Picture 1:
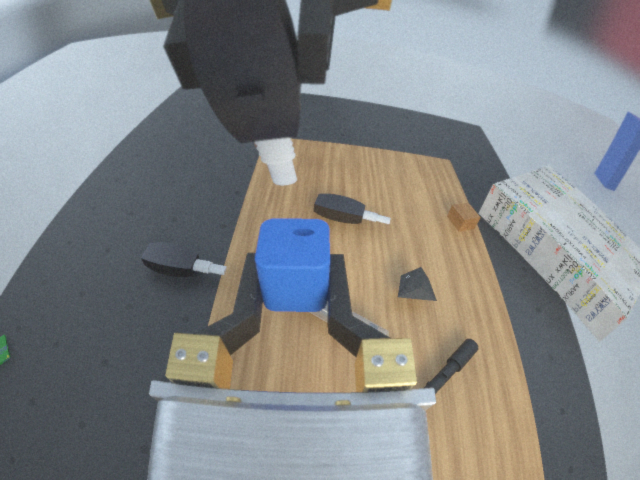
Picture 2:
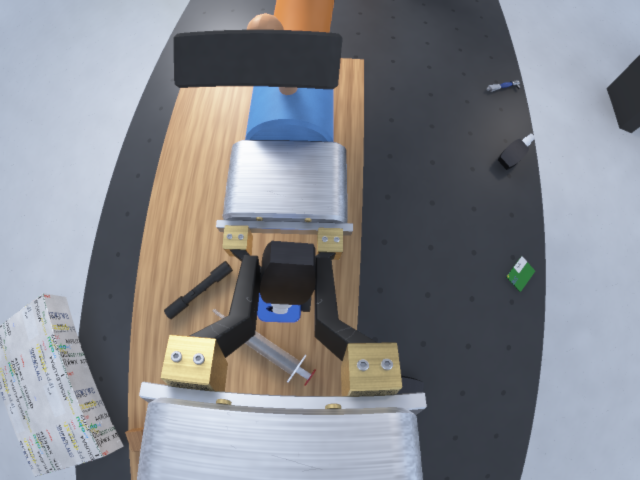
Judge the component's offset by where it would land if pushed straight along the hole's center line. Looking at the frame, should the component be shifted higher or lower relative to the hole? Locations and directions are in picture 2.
Higher
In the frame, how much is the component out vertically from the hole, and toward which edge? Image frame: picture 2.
2 mm, toward the bottom edge
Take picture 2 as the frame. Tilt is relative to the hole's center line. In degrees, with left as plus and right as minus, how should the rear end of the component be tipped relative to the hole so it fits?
+7°
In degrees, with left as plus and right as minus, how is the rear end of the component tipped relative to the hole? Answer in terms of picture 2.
-7°
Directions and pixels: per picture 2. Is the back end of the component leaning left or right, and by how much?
Right, 7°
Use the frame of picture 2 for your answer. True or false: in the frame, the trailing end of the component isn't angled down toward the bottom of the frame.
True
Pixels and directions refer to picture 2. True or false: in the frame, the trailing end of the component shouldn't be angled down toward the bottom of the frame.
False
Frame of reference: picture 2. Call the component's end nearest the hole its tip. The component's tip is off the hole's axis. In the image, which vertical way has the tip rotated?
Down
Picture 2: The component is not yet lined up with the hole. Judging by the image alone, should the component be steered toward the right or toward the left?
Toward the left
